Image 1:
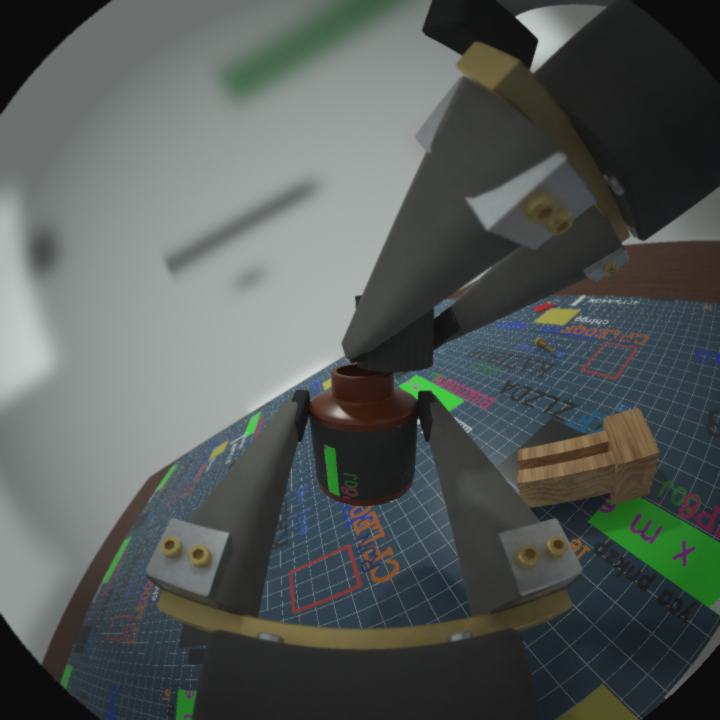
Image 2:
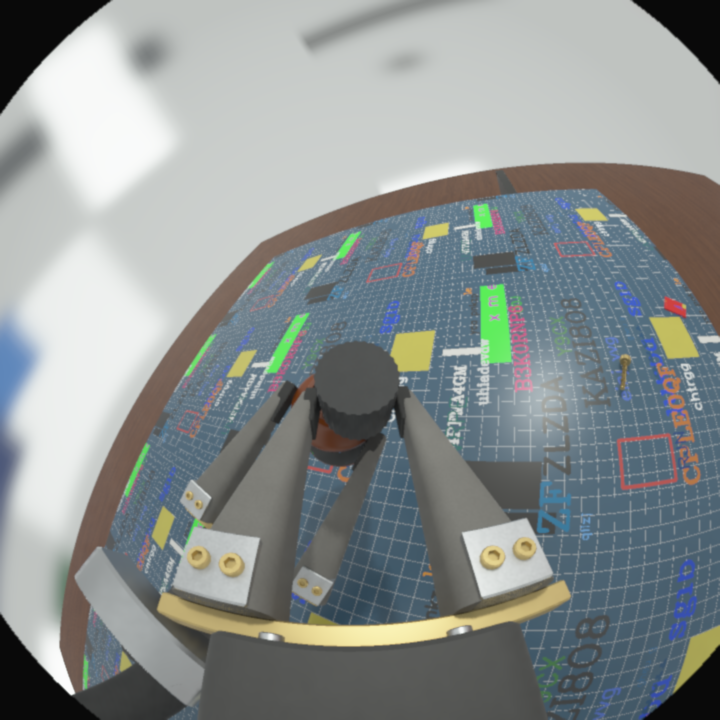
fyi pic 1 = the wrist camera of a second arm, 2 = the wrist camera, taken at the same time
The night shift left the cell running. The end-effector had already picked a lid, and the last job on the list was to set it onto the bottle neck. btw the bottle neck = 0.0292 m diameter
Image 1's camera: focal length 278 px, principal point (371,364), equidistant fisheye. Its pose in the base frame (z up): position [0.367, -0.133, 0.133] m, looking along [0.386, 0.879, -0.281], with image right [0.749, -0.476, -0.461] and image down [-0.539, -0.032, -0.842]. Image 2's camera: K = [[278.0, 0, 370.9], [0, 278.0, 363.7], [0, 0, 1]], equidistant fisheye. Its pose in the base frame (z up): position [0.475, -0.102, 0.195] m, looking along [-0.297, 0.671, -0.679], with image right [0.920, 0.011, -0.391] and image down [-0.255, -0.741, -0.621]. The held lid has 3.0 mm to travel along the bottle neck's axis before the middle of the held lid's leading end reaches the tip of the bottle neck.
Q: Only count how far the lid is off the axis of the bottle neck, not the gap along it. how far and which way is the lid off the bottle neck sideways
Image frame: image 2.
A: 11.1 mm right

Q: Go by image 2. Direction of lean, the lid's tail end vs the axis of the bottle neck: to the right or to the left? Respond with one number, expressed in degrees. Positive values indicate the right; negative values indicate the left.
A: 0

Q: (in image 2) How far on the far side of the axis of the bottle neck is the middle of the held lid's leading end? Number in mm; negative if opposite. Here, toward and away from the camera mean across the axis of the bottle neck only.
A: -9.9

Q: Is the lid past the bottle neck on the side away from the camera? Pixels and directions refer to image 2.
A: No
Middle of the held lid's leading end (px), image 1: (395,363)
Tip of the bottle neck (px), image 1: (362,369)
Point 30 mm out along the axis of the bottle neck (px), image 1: (360,303)
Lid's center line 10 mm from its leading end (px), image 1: (394,341)
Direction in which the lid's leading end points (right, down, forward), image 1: [0.02, 0.98, 0.22]
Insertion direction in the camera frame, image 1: [0.02, 0.97, 0.23]
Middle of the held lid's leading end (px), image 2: (357,407)
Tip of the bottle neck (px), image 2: (333,394)
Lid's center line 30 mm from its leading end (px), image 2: (356,375)
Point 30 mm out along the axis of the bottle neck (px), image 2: (328,361)
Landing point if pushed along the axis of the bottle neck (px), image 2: (357,409)
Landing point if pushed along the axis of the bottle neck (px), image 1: (395,369)

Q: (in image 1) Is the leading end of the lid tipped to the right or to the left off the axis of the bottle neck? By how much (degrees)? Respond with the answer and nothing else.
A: 0°
